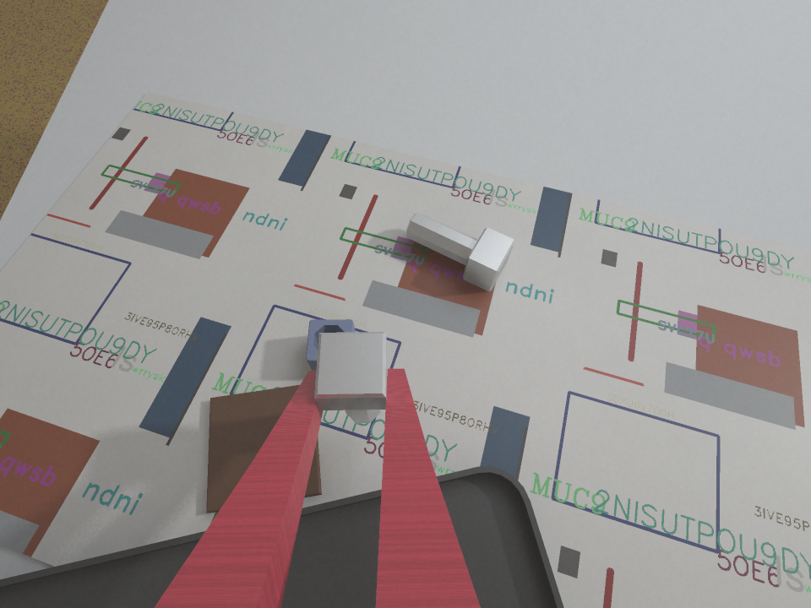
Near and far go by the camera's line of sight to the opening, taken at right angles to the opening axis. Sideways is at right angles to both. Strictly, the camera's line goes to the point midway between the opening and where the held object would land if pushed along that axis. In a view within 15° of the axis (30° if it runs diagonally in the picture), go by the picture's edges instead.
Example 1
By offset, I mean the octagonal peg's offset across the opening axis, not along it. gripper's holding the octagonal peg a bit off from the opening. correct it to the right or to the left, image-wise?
to the left
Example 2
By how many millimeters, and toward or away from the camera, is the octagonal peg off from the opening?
37.1 mm toward the camera.
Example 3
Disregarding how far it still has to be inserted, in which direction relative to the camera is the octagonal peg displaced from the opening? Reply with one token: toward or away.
toward
